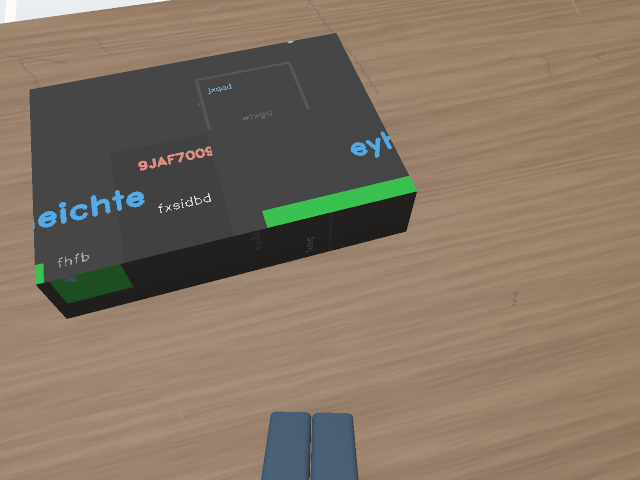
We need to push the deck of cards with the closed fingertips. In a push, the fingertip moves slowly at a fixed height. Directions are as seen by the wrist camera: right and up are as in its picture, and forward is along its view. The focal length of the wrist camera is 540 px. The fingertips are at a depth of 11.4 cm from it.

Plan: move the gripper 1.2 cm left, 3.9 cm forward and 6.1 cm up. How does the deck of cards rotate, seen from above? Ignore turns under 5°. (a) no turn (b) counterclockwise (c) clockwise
b
